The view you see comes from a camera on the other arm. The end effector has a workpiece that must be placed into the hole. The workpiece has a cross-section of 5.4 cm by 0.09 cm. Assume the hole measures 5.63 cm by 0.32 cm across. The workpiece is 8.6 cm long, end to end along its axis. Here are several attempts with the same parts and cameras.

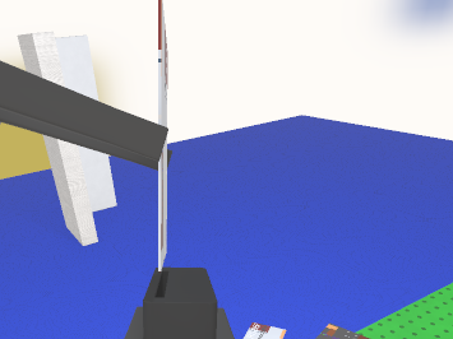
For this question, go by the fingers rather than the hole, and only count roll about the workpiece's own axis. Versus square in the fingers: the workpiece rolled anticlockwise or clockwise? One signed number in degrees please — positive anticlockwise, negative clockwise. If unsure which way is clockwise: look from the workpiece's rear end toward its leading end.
0
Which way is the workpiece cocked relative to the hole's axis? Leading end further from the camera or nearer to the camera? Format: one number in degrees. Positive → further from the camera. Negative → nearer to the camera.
0
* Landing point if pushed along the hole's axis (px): x=163, y=281
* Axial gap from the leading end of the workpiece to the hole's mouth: 9 mm

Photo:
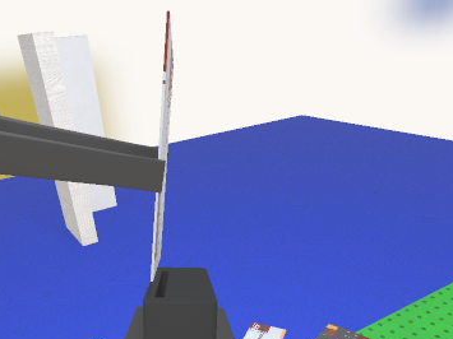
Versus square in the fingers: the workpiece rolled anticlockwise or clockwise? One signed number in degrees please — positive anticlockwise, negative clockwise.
-1
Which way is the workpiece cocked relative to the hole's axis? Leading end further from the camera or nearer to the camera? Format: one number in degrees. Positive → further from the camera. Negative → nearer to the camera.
2
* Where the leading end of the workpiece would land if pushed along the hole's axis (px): x=156, y=279
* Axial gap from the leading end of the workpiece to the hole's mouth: 5 mm
